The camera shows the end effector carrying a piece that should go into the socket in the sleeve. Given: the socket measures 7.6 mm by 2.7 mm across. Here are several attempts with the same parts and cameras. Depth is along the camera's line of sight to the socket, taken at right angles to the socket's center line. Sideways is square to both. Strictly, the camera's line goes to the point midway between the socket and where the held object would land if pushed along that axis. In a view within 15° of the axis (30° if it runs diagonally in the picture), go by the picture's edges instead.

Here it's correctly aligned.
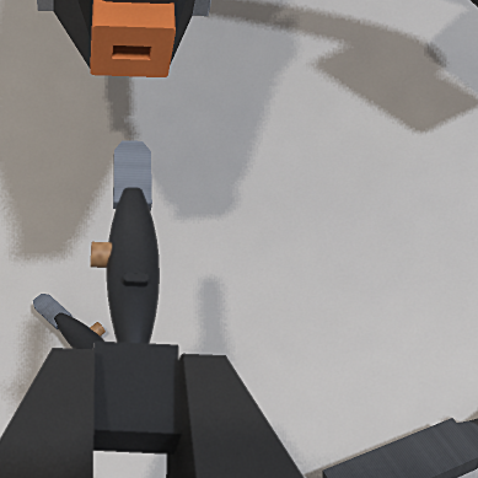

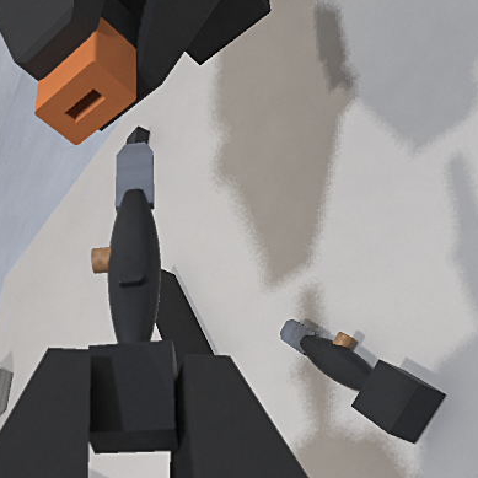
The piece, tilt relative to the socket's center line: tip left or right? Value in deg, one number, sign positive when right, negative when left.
0
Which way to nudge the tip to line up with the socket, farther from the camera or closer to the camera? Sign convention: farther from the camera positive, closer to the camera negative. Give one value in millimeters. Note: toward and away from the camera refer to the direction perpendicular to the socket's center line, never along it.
-3.9
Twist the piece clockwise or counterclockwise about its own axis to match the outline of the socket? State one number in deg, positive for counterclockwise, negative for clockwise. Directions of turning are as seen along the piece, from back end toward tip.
34
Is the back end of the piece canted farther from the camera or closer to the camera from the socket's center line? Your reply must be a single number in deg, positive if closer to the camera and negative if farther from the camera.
0
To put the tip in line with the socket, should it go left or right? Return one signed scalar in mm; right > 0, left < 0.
-9.6
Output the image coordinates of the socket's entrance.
[84, 105]
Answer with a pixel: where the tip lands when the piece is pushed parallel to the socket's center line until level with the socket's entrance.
[135, 123]

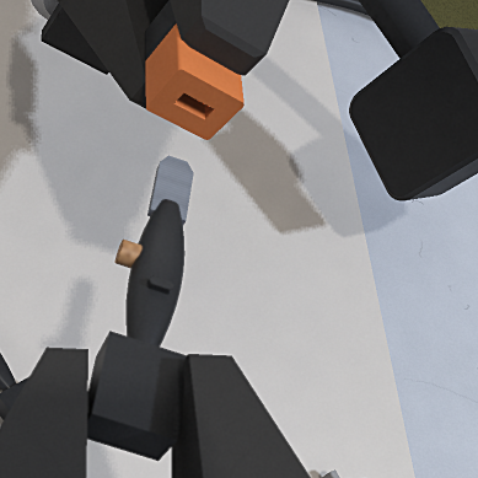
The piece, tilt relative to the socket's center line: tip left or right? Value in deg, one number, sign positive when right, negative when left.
8
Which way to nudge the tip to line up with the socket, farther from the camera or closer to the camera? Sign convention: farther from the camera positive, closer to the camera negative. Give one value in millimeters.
1.6
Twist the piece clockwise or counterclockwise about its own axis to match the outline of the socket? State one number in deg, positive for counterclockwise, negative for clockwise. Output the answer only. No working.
-16
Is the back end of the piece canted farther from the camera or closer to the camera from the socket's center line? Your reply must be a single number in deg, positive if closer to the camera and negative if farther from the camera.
7
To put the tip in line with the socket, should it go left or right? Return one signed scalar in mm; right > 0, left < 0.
3.9
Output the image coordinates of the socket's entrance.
[194, 106]
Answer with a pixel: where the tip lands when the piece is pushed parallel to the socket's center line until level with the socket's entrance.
[174, 102]

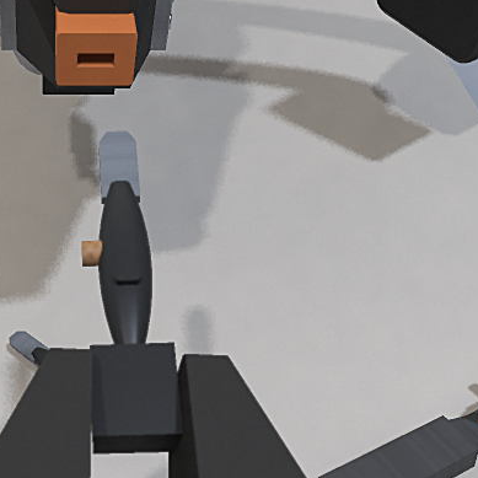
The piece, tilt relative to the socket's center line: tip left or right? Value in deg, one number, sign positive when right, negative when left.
2
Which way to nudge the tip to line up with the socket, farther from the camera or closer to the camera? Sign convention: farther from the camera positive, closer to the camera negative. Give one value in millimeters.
1.4
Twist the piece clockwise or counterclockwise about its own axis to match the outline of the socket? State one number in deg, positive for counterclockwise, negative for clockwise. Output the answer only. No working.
-4
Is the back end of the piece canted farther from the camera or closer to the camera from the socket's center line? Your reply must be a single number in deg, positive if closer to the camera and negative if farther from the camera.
-10
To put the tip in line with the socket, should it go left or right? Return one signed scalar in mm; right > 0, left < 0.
-2.6
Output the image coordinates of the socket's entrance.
[95, 60]
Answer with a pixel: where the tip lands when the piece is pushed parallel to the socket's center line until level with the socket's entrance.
[107, 51]

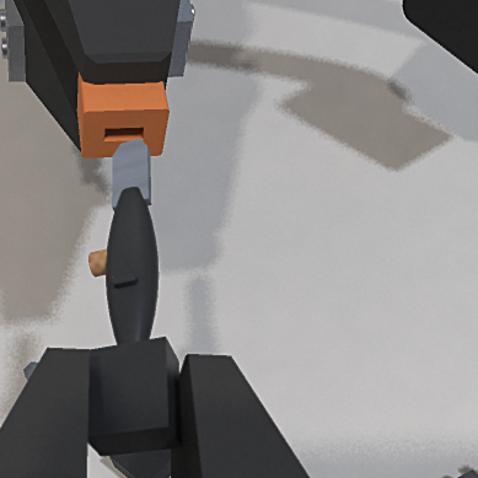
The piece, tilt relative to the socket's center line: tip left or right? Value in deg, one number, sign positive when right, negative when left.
6
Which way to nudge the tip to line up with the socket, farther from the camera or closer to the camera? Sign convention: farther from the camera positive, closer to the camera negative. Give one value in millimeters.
3.9
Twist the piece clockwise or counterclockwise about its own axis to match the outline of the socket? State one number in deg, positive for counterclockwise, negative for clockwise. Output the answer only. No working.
-24
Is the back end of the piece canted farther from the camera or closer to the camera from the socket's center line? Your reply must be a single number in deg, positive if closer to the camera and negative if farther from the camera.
-1
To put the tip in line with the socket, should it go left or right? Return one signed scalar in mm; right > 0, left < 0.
-1.1
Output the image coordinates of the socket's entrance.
[124, 134]
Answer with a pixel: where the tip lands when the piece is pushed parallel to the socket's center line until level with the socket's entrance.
[127, 117]

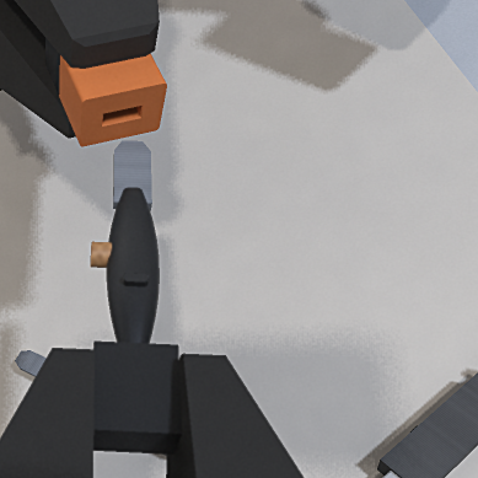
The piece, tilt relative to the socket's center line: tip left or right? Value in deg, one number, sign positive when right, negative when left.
17
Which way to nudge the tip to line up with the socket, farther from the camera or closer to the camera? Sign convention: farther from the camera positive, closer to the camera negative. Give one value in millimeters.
-1.3
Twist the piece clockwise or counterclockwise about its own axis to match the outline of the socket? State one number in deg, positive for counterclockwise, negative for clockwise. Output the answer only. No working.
0
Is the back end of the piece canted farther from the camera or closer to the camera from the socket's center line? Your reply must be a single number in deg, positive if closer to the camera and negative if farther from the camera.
10
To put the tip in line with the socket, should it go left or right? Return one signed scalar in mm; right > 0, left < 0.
0.5
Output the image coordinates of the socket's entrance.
[122, 116]
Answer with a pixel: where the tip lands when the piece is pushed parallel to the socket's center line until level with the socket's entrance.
[122, 121]

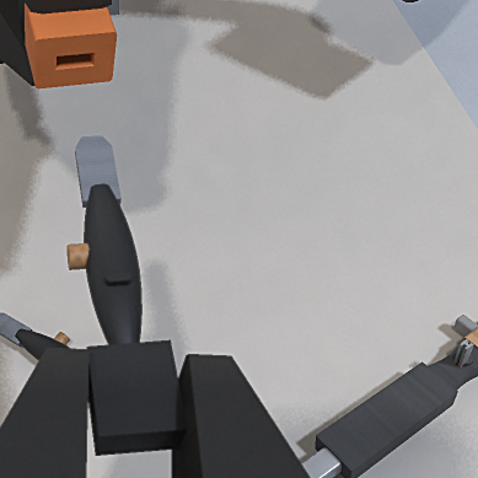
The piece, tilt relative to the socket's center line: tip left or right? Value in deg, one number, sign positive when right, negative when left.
5
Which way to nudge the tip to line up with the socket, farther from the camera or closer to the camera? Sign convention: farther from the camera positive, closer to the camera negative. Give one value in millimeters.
1.5
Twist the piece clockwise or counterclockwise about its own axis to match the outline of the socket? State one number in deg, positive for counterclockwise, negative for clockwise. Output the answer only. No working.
-1
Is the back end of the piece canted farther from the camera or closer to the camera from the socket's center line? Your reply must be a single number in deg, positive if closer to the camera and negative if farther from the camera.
-1
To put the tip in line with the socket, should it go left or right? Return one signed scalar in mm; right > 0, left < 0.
1.0
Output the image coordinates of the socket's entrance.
[75, 61]
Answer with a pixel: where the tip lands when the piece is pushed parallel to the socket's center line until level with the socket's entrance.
[68, 56]
